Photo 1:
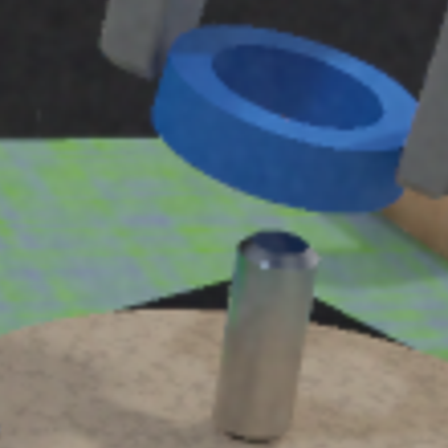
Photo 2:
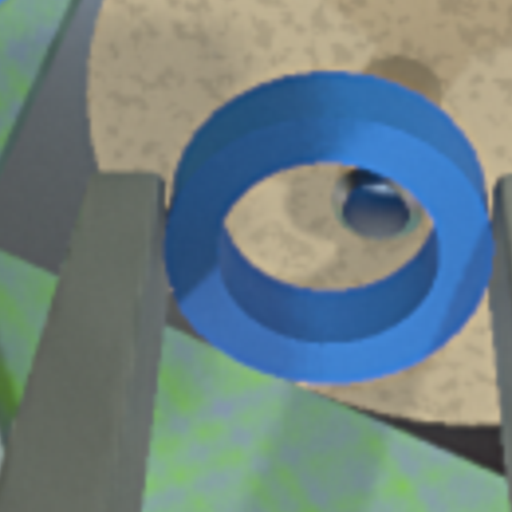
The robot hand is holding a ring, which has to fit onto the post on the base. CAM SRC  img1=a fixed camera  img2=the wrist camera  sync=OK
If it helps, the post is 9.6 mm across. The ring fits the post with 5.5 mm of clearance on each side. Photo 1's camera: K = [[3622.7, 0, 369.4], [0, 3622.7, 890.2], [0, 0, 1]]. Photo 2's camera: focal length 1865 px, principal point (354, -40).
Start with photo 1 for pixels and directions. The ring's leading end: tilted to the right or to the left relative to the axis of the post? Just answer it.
Left
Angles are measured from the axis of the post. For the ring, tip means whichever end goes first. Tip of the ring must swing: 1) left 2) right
2
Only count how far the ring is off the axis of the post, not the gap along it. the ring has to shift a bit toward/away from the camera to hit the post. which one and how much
toward, 7.1 mm
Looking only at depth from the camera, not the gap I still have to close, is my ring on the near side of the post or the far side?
It's on the far side.
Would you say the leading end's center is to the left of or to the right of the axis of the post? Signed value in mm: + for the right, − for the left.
-1.8
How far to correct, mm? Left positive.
-1.8 mm
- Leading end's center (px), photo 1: (278, 151)
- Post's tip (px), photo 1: (279, 242)
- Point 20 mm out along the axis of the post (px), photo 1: (306, 76)
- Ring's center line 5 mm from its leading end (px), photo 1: (290, 111)
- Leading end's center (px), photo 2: (329, 204)
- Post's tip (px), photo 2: (375, 212)
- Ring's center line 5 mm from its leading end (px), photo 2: (329, 235)
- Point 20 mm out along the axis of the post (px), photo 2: (350, 339)
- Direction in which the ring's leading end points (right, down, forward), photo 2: [-0.01, -0.47, 0.88]
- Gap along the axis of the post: 8.1 mm
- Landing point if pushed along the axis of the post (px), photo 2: (340, 157)
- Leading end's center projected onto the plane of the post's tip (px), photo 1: (268, 216)
